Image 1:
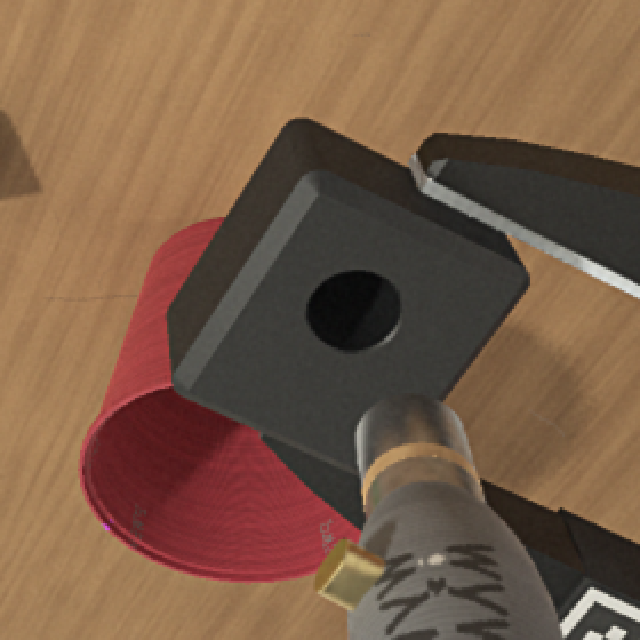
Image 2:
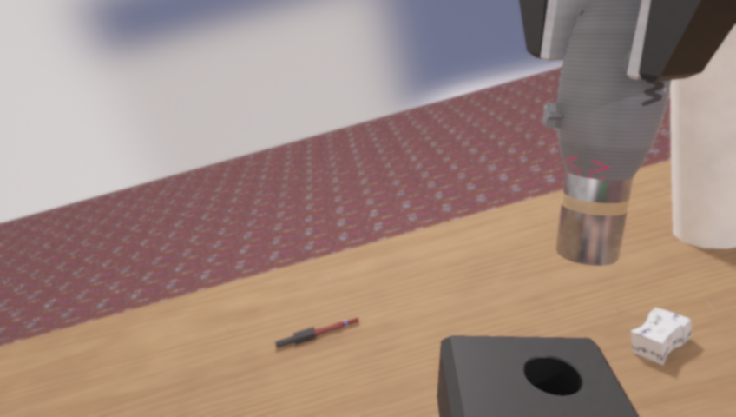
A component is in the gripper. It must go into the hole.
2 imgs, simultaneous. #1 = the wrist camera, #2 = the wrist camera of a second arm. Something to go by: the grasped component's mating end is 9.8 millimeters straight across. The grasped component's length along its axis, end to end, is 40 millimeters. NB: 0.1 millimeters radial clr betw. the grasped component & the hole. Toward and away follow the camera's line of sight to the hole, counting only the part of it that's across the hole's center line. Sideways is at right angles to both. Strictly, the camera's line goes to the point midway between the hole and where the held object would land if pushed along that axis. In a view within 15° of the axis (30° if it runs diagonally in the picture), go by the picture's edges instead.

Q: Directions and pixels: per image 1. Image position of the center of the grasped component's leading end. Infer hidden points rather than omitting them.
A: (409, 438)
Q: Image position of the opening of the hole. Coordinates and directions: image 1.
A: (354, 312)
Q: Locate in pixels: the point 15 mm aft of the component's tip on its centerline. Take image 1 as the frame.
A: (432, 541)
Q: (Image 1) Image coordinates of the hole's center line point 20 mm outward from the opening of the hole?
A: (391, 423)
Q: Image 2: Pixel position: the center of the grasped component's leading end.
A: (586, 254)
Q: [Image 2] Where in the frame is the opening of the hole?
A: (553, 374)
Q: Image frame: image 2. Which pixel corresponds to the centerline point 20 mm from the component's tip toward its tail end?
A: (605, 132)
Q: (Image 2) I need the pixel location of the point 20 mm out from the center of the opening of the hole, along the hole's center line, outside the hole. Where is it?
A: (570, 281)
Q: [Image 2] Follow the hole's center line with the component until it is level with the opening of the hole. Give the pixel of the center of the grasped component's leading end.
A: (563, 373)
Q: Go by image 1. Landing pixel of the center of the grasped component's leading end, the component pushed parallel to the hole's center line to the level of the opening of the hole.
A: (360, 297)
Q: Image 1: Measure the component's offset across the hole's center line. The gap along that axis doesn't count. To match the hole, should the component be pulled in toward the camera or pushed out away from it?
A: Pushed out
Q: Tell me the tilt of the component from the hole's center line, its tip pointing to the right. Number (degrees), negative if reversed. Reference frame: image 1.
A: 4
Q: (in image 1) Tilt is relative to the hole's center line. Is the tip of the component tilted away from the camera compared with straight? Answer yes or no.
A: yes
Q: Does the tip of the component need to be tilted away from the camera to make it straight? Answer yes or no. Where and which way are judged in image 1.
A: no
